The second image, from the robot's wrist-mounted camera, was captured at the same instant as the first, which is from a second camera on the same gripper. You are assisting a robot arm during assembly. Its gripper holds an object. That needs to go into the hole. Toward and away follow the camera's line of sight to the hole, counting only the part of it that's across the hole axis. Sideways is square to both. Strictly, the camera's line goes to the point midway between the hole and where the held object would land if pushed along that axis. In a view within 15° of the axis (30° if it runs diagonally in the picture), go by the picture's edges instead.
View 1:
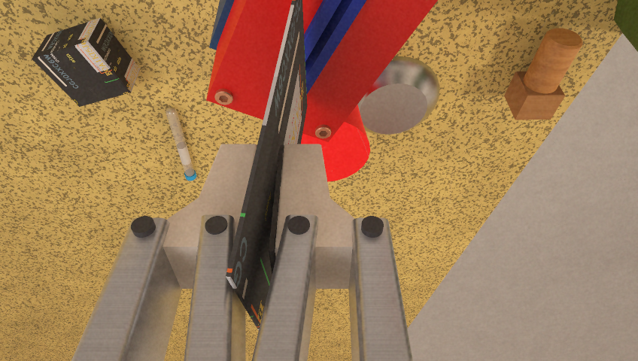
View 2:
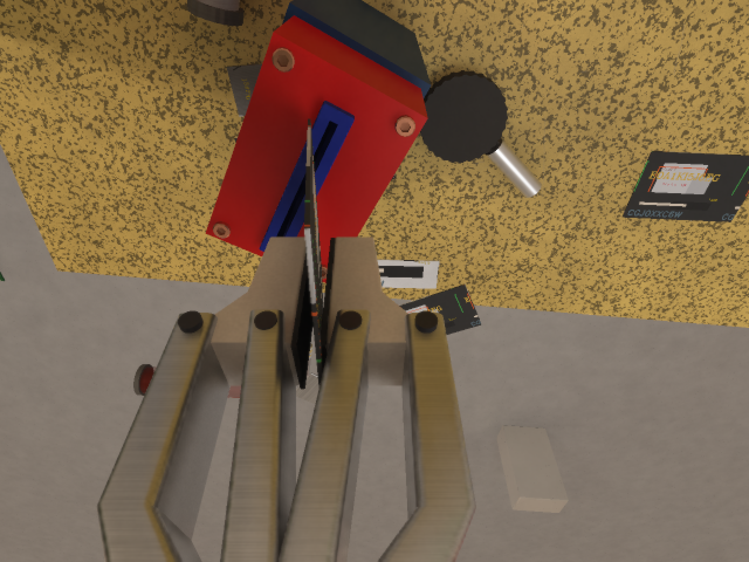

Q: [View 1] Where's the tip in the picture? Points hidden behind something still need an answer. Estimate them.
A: (303,51)

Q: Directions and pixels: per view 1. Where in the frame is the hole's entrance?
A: (319,46)

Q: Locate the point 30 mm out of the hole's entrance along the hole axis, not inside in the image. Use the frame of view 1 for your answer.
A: (322,107)

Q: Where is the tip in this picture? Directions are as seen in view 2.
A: (315,197)

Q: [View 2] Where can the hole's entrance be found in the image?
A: (301,191)

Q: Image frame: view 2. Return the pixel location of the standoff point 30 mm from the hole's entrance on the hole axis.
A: (286,236)

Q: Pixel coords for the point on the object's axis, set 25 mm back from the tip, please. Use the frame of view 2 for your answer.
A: (315,226)

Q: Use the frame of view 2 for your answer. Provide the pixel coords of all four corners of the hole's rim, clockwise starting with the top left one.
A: (329,120), (338,124), (278,249), (271,246)

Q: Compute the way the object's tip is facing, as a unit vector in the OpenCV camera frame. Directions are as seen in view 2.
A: [-0.12, -0.51, 0.85]

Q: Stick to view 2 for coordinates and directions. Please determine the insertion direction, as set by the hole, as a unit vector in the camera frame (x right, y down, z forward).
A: [0.03, -0.61, 0.79]

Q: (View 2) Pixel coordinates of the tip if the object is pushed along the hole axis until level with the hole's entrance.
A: (316,193)

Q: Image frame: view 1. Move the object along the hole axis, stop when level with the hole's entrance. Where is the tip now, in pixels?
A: (303,45)

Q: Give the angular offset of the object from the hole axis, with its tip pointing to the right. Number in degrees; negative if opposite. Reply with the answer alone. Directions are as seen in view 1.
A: 8.5

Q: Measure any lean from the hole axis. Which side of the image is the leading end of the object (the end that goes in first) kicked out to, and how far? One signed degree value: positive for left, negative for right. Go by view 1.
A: -8.5°

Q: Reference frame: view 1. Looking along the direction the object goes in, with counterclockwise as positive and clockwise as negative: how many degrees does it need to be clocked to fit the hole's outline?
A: -27.6°

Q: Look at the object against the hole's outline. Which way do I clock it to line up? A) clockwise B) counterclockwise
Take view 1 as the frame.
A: A

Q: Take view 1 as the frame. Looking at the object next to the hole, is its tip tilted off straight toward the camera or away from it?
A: Its tip is tilted off toward the camera.

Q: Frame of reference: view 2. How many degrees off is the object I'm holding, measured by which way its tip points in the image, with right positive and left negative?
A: -5.5°

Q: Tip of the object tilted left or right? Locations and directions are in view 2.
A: Left
